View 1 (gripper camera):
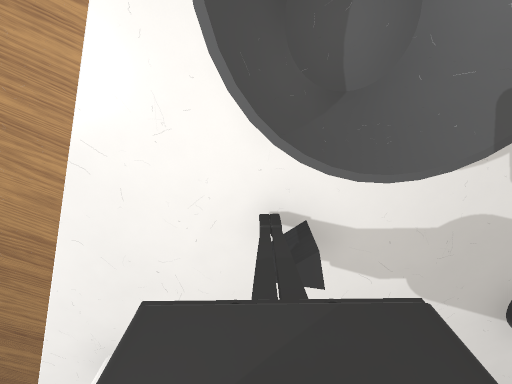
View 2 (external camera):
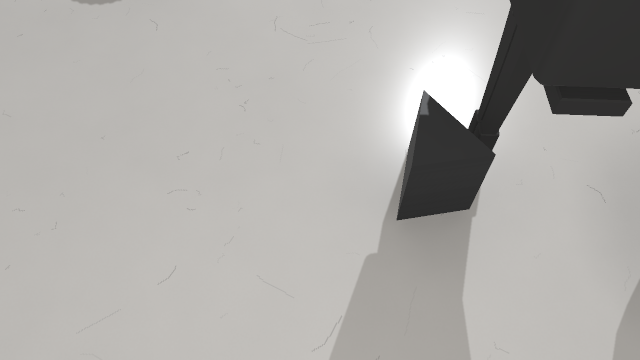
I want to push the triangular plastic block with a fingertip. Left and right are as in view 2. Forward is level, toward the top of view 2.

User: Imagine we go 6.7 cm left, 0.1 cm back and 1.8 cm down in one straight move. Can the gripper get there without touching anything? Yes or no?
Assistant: No
